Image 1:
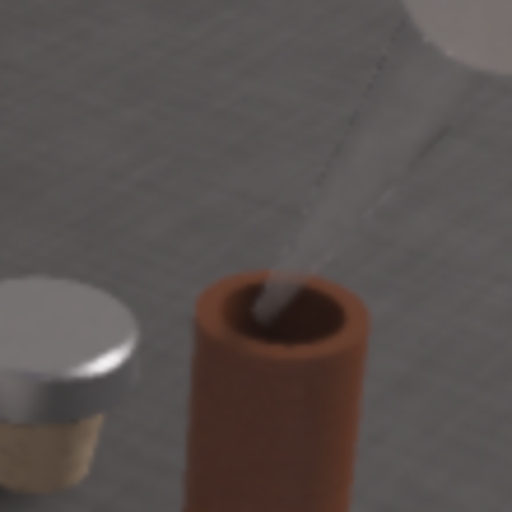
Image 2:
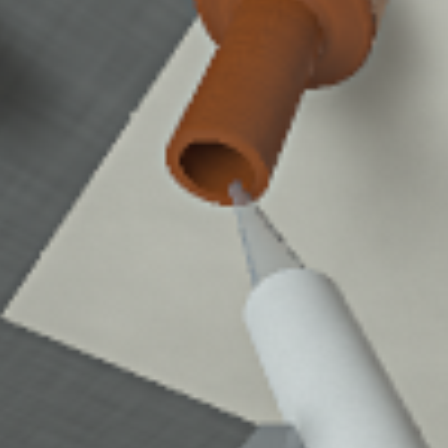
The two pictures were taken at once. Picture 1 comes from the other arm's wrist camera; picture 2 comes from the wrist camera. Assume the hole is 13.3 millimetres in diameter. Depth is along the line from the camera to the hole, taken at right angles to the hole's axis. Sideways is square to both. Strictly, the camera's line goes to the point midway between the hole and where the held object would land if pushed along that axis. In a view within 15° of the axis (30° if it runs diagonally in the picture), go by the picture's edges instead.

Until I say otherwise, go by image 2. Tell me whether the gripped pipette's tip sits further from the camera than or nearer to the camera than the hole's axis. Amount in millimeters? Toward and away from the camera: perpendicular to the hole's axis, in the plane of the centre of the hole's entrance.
0.9 mm further

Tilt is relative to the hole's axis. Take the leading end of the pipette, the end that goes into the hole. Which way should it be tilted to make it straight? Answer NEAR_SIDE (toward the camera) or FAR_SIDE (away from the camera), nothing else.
NEAR_SIDE

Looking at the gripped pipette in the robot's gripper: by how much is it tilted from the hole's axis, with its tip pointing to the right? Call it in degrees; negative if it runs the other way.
-16

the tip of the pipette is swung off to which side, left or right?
left

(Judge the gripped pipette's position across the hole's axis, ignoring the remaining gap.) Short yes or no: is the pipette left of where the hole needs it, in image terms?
No

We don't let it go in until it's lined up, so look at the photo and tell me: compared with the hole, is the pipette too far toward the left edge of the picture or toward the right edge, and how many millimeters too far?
Toward the right edge, 4.0 mm
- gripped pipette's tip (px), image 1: (262,315)
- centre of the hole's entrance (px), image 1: (282,312)
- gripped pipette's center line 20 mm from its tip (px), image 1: (338,205)
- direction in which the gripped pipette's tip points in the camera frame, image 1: [-0.35, 0.52, 0.78]
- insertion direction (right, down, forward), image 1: [-0.06, 0.86, 0.50]
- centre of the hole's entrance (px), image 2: (217,169)
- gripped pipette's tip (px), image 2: (235,186)
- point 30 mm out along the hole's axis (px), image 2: (168,279)
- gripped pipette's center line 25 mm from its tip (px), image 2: (262,242)
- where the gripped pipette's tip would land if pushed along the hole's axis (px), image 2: (237,181)
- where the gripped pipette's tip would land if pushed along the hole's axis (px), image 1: (261,328)

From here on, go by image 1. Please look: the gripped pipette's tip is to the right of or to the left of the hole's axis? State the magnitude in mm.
2.1 mm left

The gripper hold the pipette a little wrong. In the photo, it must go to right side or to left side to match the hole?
Right side

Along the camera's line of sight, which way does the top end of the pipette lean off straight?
Toward the camera
